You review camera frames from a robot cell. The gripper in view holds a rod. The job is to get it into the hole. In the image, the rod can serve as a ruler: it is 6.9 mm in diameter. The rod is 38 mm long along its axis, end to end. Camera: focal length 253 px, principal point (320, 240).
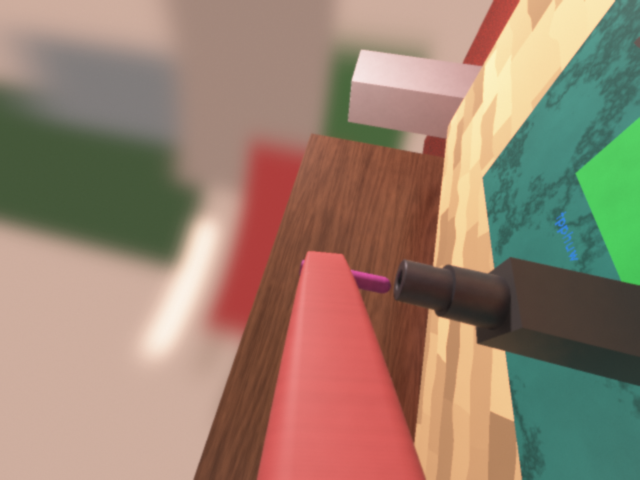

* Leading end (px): (390, 287)
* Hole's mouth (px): (399, 279)
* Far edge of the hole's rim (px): (397, 279)
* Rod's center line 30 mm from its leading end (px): (320, 271)
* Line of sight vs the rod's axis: 81 degrees
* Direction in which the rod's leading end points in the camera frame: [0.97, 0.19, -0.14]
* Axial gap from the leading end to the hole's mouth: 1.9 mm
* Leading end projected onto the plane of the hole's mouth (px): (395, 288)

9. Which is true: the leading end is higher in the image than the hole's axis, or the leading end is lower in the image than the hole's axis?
Lower

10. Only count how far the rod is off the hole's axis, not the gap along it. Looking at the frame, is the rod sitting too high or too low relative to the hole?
Too low
